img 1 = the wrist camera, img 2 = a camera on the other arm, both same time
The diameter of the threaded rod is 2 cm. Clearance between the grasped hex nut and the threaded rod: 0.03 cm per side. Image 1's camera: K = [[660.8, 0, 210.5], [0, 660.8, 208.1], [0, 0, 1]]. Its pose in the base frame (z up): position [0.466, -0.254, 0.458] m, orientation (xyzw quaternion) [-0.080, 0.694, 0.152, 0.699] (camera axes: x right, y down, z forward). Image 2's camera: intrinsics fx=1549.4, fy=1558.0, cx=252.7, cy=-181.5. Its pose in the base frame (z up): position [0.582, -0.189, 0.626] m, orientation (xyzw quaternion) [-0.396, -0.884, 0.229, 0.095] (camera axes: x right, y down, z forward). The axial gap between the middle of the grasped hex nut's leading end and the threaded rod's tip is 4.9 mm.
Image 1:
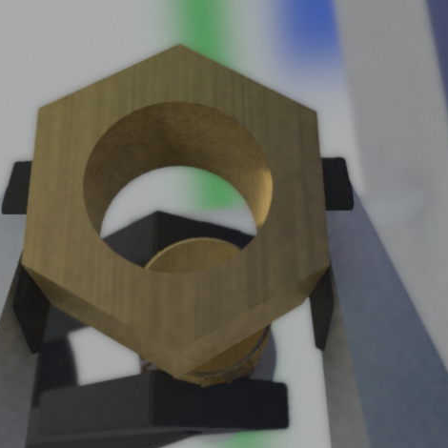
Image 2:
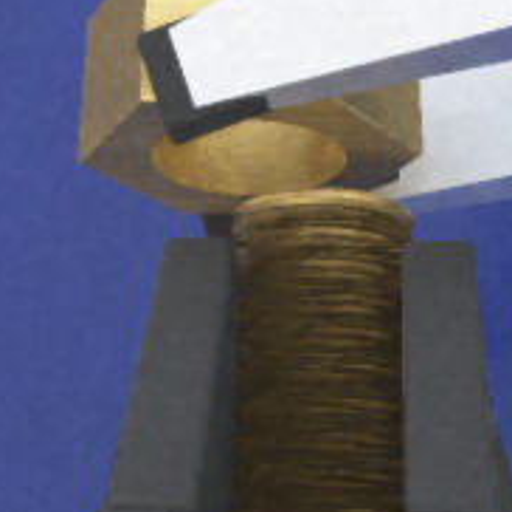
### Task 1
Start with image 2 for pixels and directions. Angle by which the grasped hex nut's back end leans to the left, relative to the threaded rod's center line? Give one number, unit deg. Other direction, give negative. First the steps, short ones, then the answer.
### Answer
Leading end at (248, 159)
10 mm back along its center line: (249, 72)
If it were straight, that would be at (252, 70)
The difference has a component of 2.2 px to the left
At about 9.12 px/mm, that's 2.2 / 9.12 = 0.2 mm
Its back end leans asin(0.2 / 10) = 1° that way, so its leading end points to the right
=> +1
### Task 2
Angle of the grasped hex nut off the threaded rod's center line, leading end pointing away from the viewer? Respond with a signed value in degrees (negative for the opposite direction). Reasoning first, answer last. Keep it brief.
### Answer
Leading end at (248, 159)
10 mm back along its center line: (249, 72)
If it were straight, that would be at (252, 70)
The difference has a component of 1.8 px away from the viewer
At about 3.51 px/mm, that's 1.8 / 3.51 = 0.5 mm
Its back end leans asin(0.5 / 10) = 3° that way, so its leading end points toward the viewer
=> -3
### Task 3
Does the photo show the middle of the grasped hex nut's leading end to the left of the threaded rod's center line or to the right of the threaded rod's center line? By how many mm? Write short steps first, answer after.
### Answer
Leading end at (248, 159), threaded rod at (324, 215)
Gap along the axis ≈ 4.9 mm
Pushed straight on, it lands at (246, 205)
Its miss has a component of 77.4 px to the left
Scale that way ≈ 9.52 px/mm
Offset = 77.4 / 9.52 = 8.1 mm
=> left, 8.1 mm
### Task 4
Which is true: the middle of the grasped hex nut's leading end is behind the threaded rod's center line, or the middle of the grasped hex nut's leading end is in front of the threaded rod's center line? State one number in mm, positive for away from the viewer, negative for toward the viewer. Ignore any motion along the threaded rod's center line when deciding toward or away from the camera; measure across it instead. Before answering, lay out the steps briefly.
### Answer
Image 2: leading end at (248, 159), threaded rod at (324, 215)
Image 1: leading end at (179, 236), threaded rod at (202, 303)
Let g be the gap along the axis, d the offset away from image 2's camera, and s the offset to the right in image 2
s ≈ -8.1 mm
In image 2 it looks 5.5 mm out along the axis: 0.96 g - 0.3 d - 0.01 s = 5.5
In image 1 it looks -2.3 mm across the axis (right is positive): 1.0 d - 0.02 s = -2.3
Solving: g = 4.9 mm, d = -2.5 mm
=> -2.5
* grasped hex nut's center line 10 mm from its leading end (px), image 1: (178, 207)
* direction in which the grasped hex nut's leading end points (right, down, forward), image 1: [-0.04, 0.39, 0.92]
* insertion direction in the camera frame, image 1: [0.01, 0.36, 0.93]
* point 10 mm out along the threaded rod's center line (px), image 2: (325, 124)
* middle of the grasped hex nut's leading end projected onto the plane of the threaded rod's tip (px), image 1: (181, 247)
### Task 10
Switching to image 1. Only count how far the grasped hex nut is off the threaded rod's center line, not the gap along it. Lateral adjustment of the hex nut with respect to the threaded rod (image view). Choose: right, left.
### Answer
Right
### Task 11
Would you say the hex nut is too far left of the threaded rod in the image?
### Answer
Yes
